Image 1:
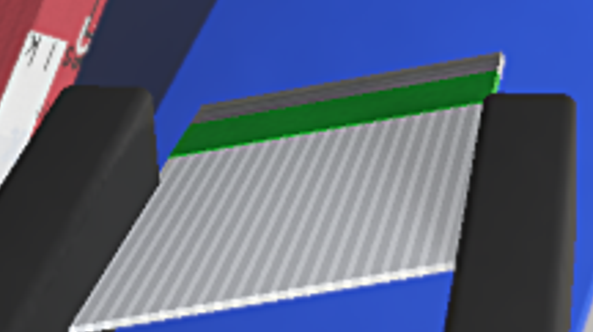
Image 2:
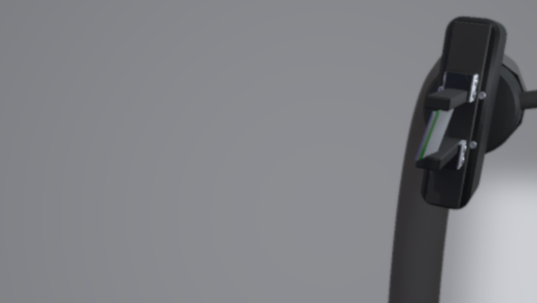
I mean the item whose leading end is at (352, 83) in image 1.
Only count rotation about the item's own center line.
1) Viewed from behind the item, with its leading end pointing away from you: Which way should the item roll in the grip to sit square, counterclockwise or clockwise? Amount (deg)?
clockwise, 11.8°
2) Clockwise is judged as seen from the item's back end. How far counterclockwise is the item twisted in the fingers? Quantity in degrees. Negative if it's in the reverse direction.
11.8
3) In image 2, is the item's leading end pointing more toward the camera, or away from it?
toward
